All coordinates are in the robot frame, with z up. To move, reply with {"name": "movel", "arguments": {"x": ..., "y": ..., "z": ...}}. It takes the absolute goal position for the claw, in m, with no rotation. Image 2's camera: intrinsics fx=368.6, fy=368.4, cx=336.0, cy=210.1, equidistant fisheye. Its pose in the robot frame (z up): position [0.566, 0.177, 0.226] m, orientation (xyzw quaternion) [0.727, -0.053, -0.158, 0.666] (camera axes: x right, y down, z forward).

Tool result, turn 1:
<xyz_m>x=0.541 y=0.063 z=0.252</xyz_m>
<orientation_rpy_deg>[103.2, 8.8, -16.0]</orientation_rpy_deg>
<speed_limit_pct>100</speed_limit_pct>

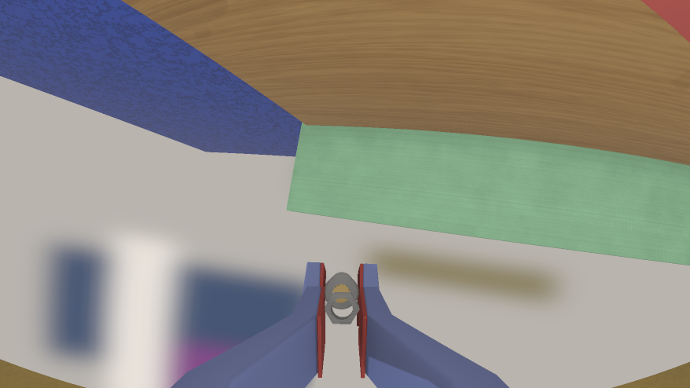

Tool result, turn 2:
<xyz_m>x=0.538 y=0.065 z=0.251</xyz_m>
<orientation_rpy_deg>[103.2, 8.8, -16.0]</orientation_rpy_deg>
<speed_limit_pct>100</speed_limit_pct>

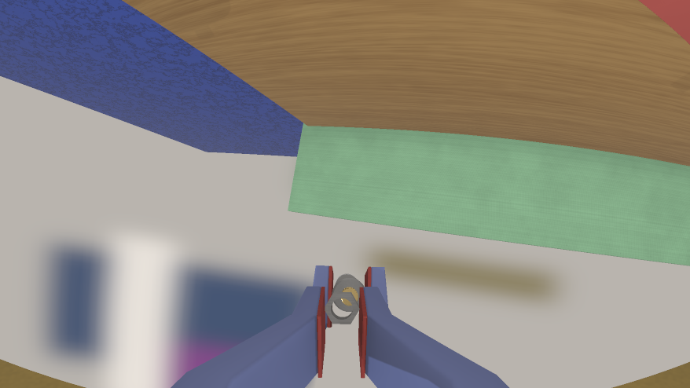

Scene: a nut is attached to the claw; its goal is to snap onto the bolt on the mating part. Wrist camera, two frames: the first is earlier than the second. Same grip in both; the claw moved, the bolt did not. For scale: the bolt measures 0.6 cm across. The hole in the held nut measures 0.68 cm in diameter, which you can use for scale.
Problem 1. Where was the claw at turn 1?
x=0.541 y=0.063 z=0.252
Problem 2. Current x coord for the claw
0.538
